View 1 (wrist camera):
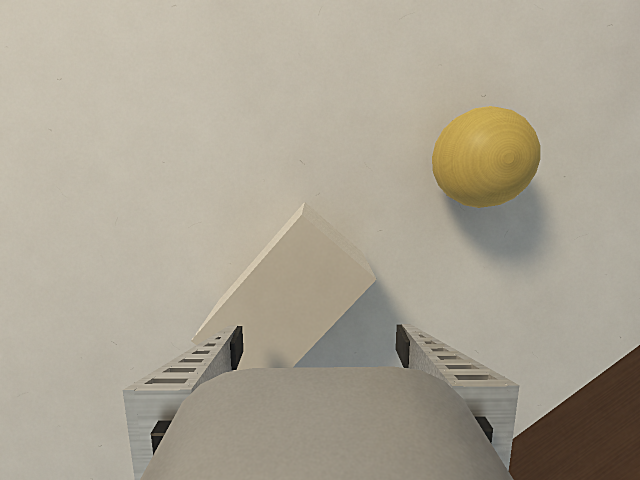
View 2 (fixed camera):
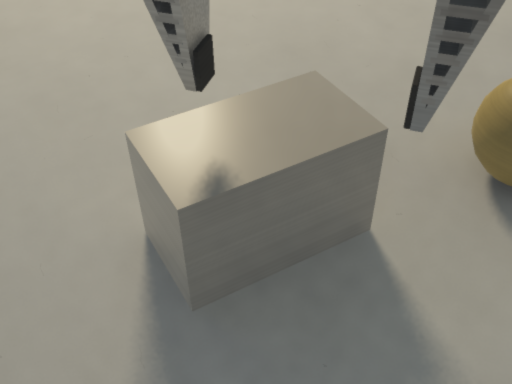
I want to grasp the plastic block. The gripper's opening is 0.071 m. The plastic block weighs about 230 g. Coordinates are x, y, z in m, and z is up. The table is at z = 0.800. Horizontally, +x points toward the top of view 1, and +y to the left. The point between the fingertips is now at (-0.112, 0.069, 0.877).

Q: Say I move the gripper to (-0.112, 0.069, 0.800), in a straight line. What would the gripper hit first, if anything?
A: The plastic block
